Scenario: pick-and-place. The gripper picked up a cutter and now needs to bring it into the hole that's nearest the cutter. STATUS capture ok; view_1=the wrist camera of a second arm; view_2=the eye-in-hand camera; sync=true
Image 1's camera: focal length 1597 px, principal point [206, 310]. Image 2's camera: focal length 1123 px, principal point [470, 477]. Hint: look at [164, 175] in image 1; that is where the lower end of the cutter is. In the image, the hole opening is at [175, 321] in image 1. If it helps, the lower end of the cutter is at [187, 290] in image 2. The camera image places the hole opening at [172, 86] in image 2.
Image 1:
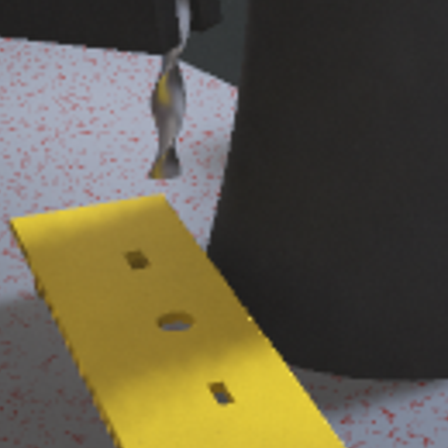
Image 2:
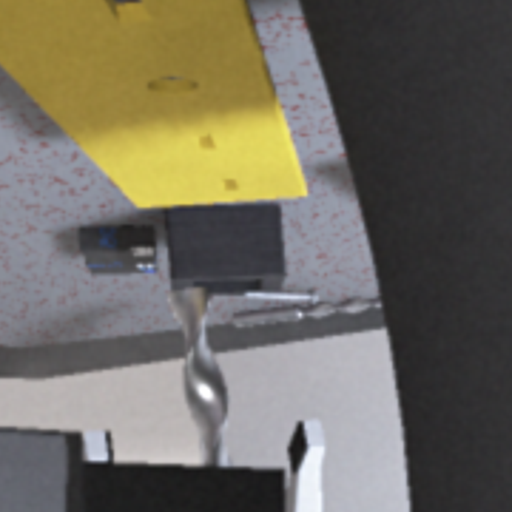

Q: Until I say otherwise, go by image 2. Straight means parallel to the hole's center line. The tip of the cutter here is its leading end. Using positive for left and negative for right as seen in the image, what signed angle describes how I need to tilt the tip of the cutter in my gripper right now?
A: -5°
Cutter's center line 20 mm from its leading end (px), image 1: [169, 60]
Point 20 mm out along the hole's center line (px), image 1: [169, 214]
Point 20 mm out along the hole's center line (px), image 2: [186, 239]
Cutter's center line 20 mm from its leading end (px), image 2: [214, 441]
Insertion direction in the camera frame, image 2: [-0.08, -1.00, -0.01]
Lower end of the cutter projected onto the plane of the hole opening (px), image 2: [169, 85]
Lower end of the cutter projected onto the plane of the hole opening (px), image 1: [173, 320]

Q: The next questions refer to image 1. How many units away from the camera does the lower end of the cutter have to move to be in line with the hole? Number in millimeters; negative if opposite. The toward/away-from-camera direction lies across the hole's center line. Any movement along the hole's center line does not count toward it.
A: -0.4
